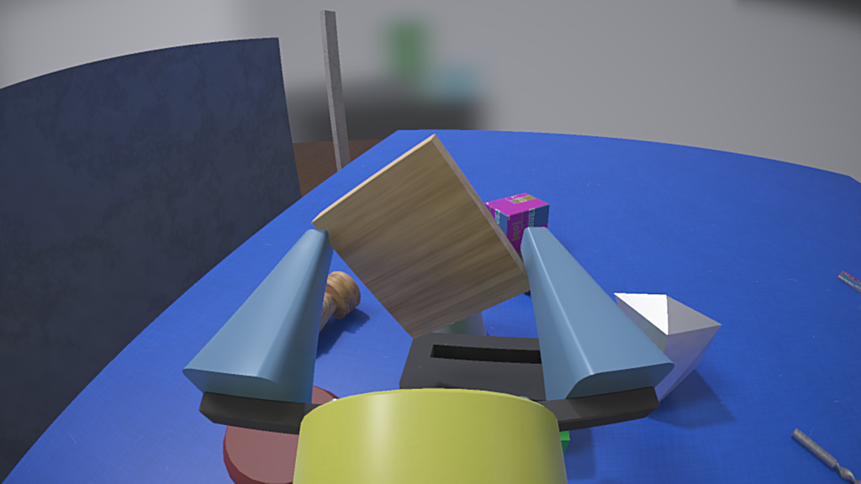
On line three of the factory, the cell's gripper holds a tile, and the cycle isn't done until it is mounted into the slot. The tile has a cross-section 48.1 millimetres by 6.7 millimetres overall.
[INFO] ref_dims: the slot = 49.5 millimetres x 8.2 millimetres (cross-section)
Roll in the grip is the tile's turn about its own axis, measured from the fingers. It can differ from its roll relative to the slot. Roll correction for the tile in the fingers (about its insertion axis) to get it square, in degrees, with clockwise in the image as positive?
-13°
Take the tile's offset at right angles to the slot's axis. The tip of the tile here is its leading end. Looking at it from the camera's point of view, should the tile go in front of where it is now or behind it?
behind
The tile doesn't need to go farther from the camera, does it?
Yes, it does.
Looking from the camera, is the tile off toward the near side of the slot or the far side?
Near side
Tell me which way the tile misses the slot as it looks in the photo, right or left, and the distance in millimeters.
Left, 8.1 millimeters
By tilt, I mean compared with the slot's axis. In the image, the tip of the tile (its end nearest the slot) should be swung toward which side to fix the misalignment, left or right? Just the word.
left
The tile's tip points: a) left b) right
b
